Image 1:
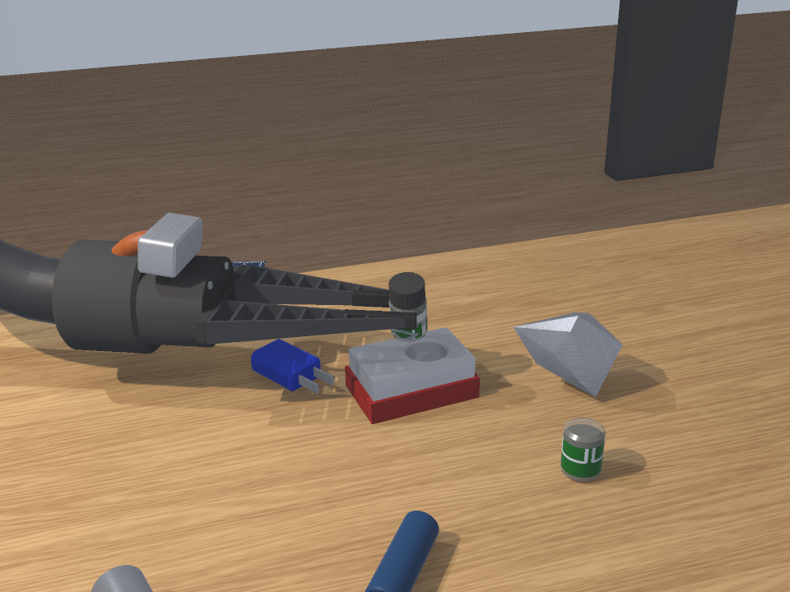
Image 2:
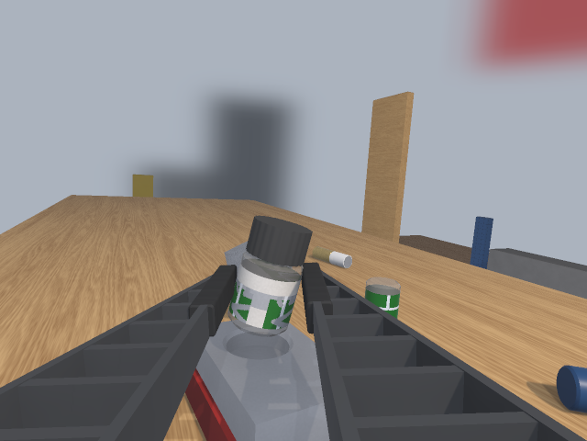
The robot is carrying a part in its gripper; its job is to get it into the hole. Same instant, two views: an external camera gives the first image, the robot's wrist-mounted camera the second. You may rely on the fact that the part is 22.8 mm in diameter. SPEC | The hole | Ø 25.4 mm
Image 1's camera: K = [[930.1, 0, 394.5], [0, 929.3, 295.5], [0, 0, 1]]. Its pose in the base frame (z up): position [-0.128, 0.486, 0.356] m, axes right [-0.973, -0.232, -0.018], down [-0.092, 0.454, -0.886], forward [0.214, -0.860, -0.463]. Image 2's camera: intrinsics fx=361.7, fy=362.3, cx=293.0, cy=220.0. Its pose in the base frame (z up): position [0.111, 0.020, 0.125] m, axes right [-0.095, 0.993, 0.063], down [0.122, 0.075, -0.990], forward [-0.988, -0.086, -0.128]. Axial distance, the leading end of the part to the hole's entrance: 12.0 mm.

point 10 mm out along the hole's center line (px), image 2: [259, 317]
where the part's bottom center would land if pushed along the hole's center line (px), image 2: [255, 354]
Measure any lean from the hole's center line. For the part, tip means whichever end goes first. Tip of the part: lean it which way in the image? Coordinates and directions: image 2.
Right
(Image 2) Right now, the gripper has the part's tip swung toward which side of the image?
Left
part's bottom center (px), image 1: [409, 332]
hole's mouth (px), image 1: [426, 349]
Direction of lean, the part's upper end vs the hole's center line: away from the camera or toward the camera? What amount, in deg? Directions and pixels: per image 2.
toward, 1°
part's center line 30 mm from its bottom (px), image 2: [277, 247]
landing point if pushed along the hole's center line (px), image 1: [409, 348]
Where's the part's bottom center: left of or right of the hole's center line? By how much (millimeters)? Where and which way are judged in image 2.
left, 1.0 mm
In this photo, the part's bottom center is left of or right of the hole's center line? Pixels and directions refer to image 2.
left
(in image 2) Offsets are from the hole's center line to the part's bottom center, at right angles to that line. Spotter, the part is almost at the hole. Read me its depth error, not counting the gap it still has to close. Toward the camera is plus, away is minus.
+10.5 mm
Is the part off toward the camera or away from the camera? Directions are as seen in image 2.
toward the camera
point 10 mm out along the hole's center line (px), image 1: [426, 335]
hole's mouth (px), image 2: [258, 341]
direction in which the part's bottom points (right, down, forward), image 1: [0.05, 0.78, 0.63]
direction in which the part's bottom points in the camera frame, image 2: [-0.26, 0.96, 0.13]
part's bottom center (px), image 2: [256, 323]
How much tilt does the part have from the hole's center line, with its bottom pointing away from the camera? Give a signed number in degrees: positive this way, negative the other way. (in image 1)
+11
